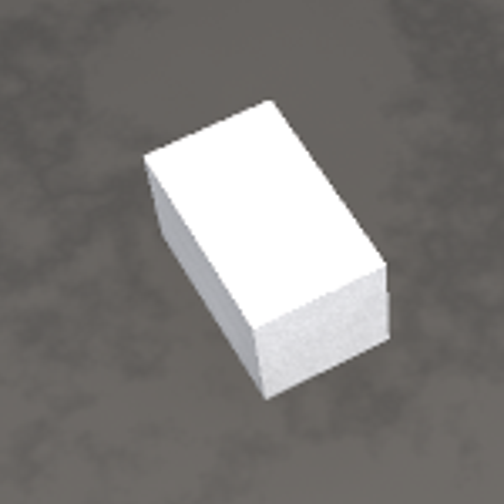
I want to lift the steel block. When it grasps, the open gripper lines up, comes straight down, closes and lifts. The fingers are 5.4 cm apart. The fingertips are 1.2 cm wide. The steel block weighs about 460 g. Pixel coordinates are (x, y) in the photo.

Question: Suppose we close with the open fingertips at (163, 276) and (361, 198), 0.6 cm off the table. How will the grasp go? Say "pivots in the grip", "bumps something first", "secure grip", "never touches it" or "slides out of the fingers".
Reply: secure grip
